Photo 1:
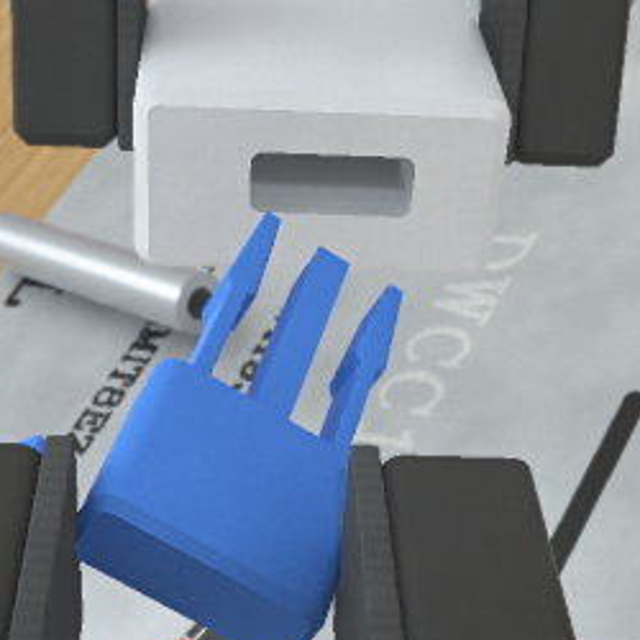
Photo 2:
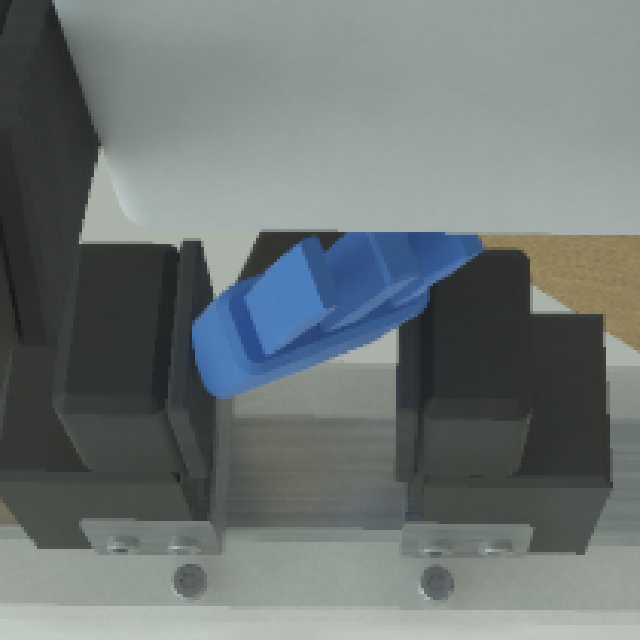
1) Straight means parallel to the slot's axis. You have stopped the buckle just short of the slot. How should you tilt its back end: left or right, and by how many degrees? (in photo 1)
Right, 17°
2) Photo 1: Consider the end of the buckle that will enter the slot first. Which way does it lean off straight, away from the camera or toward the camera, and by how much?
Toward the camera, 7°
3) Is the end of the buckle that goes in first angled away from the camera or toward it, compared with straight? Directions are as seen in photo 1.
toward
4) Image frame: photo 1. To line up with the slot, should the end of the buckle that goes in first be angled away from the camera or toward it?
away
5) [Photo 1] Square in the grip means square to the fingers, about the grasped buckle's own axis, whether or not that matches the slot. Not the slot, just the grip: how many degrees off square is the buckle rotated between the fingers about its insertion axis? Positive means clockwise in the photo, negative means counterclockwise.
23°
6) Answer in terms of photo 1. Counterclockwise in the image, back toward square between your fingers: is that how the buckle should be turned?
Yes
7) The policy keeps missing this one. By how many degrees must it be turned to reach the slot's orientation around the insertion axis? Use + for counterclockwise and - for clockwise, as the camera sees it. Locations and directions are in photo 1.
25°
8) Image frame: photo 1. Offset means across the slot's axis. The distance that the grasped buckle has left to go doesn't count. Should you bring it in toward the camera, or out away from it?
Out away from it
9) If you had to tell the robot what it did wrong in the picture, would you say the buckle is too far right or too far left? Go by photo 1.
I'd say it's too far left.
